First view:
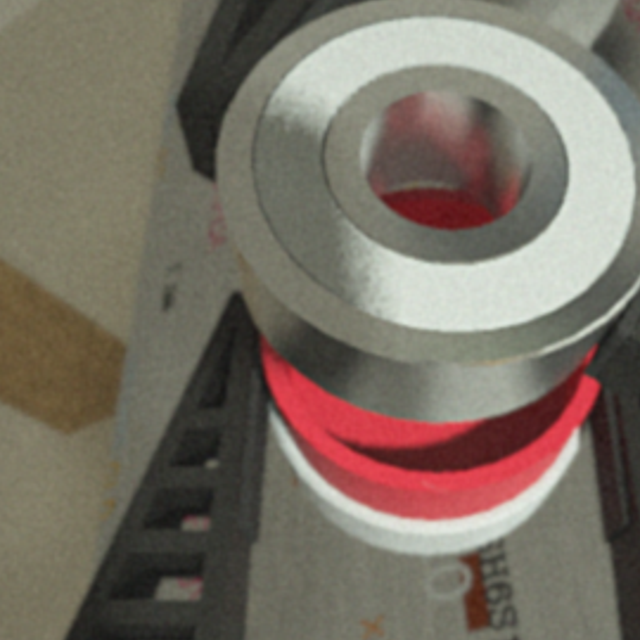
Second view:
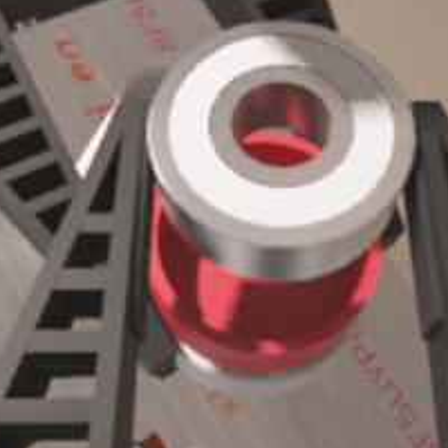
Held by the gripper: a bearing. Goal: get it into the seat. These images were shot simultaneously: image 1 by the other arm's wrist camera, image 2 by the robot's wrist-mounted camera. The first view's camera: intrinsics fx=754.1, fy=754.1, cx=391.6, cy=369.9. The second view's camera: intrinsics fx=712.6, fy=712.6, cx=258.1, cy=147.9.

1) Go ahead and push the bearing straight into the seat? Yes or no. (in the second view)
No. Tilt the bearing's tail end 4° right, pivoting on its leading end. Move the bearing 2.5 mm towards the camera. Then push it straight in.
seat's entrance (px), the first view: (433, 324)
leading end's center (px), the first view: (429, 241)
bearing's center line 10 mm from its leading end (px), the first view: (442, 176)
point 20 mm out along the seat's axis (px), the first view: (443, 227)
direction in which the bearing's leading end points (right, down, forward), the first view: [-0.07, 0.39, 0.92]
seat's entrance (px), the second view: (264, 233)
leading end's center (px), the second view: (278, 166)
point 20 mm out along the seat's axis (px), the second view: (276, 182)
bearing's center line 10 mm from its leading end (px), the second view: (281, 132)
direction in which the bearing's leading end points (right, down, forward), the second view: [-0.01, 0.50, 0.87]
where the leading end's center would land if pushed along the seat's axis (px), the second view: (265, 221)
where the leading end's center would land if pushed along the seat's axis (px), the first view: (422, 339)
